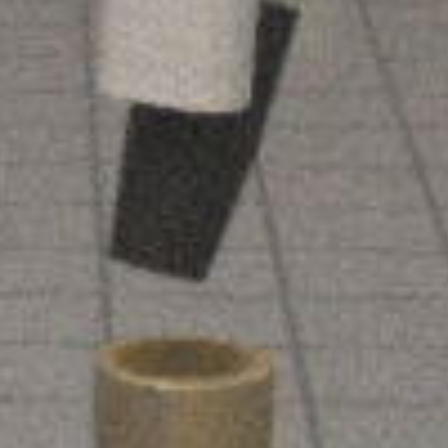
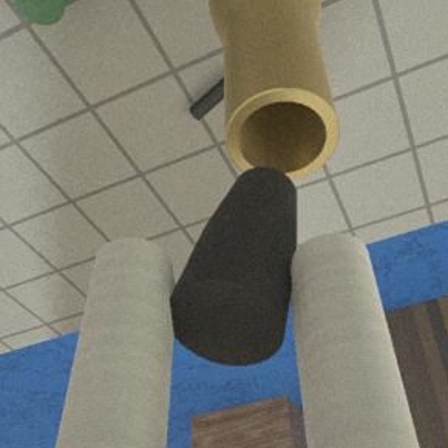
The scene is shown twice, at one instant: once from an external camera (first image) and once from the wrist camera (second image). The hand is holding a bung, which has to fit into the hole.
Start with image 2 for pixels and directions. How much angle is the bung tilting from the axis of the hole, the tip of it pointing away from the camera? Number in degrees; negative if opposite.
11.2
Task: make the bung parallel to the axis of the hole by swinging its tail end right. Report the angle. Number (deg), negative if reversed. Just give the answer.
11.9
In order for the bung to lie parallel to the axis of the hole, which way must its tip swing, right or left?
left
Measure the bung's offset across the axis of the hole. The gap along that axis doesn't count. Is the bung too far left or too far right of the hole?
left
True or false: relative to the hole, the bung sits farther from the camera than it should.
True
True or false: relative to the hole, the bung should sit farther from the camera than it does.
False
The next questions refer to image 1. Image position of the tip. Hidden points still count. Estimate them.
(156, 268)
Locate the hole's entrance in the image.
(183, 359)
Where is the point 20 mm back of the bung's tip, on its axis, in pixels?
(191, 138)
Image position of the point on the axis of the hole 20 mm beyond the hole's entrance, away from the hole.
(187, 228)
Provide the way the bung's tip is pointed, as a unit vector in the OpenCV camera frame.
[-0.25, 0.95, 0.17]
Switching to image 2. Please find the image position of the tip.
(265, 195)
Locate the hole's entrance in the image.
(282, 139)
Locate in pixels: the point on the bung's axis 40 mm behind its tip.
(226, 316)
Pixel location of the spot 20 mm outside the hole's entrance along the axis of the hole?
(289, 197)
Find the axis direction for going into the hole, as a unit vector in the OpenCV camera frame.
[-0.02, -0.76, 0.64]
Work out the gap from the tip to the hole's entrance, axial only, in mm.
12.1 mm
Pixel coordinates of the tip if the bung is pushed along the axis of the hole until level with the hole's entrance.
(262, 161)
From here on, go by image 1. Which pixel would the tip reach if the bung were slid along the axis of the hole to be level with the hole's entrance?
(154, 345)
